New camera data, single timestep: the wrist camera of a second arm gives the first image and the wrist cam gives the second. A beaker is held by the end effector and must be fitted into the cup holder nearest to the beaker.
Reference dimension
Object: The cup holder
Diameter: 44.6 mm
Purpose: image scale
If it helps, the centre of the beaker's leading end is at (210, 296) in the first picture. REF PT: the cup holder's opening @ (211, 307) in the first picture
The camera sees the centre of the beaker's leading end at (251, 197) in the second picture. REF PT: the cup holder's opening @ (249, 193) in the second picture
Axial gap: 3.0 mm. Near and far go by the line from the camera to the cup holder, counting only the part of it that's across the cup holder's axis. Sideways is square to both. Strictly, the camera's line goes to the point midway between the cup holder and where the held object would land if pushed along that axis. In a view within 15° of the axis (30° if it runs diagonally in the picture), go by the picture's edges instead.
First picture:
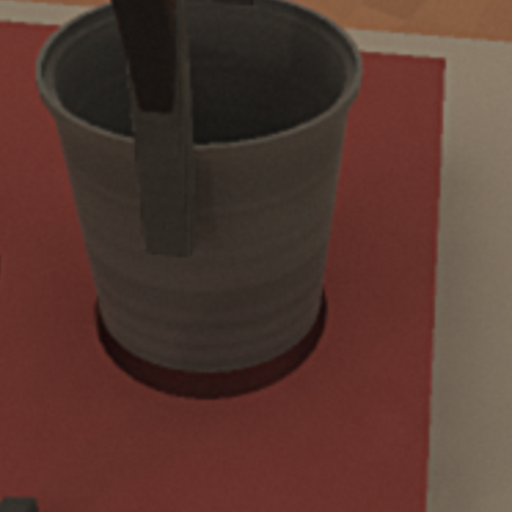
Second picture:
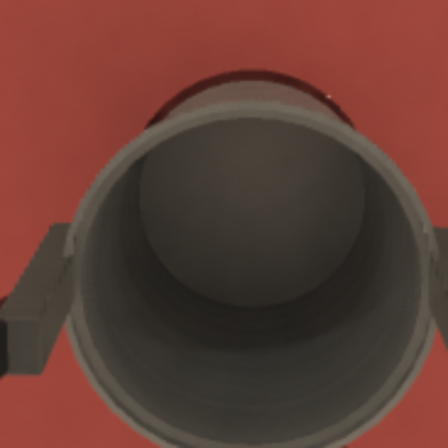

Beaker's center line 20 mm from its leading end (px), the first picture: (207, 210)
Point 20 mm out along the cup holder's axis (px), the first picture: (206, 232)
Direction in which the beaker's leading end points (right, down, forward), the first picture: [-0.02, 0.72, 0.69]
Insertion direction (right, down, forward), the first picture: [-0.03, 0.62, 0.78]
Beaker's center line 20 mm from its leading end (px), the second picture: (251, 229)
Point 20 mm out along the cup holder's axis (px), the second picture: (266, 221)
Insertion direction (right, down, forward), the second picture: [-0.13, -0.14, 0.98]
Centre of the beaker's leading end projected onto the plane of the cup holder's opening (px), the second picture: (249, 193)
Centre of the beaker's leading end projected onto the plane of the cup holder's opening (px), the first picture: (211, 307)
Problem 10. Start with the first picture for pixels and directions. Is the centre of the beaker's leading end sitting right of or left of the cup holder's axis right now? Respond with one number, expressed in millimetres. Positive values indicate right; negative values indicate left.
0.0
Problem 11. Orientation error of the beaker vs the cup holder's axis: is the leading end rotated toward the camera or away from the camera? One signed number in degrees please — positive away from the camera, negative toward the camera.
-7.9
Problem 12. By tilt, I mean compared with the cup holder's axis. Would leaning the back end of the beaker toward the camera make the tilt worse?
No
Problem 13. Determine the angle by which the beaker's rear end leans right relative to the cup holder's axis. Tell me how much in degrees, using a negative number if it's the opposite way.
0.7
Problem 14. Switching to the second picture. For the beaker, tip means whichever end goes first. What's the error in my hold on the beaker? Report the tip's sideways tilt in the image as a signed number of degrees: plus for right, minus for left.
7.5°
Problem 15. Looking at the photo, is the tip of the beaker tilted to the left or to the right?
To the right.
